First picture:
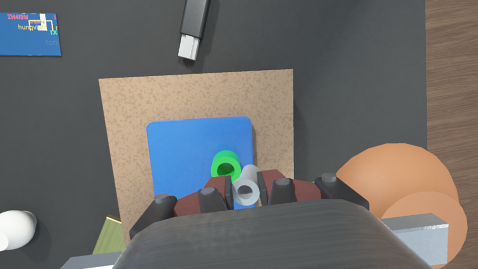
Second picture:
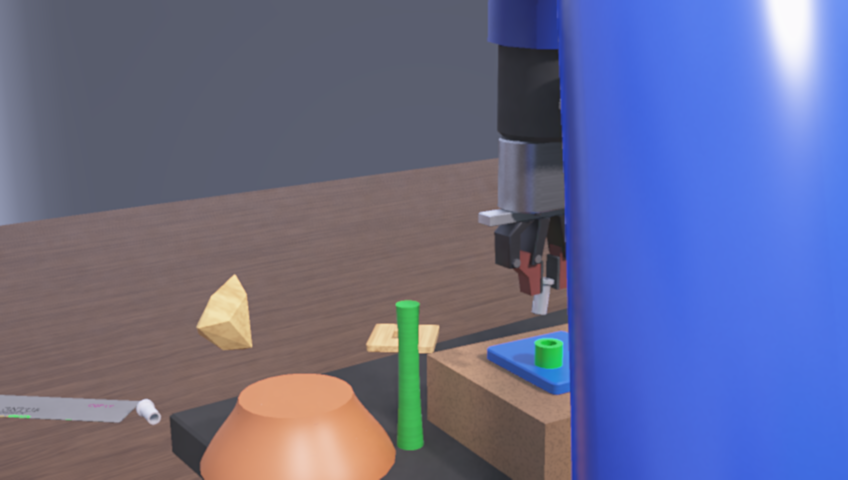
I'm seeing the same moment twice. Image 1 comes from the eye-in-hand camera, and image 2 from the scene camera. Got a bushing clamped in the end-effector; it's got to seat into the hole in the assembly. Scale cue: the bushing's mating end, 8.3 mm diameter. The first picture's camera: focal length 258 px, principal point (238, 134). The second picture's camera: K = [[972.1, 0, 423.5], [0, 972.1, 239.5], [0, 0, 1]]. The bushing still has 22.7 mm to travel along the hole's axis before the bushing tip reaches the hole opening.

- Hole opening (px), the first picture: (225, 171)
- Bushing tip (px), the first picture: (250, 173)
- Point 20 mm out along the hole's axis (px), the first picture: (224, 185)
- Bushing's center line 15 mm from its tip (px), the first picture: (246, 187)
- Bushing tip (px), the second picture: (538, 312)
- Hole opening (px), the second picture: (548, 343)
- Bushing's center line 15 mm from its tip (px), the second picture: (542, 287)
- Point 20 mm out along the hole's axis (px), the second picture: (549, 310)
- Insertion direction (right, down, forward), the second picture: [0.01, 0.97, 0.24]
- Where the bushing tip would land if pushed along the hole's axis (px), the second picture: (538, 350)
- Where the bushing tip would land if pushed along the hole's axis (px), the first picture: (247, 158)

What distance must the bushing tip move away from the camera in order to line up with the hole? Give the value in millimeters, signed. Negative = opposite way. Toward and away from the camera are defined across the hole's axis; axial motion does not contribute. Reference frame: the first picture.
7

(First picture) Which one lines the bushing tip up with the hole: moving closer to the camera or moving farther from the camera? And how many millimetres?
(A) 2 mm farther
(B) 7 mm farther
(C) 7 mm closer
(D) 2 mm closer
B

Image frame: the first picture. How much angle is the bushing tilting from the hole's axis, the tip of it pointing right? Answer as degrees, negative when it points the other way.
11

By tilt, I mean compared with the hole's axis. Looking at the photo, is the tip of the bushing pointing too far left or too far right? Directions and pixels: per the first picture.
It's pointing too far right.

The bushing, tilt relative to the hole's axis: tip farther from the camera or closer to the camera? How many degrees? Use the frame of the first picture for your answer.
Closer, 2 degrees
